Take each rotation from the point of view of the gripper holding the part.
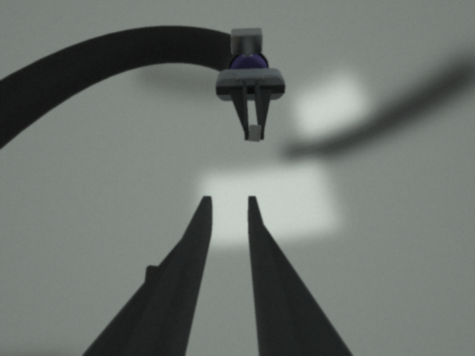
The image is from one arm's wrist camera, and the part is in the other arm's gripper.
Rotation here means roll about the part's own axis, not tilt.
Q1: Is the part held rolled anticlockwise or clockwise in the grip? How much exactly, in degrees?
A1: anticlockwise, 6°

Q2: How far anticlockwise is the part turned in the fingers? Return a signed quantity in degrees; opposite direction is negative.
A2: 6
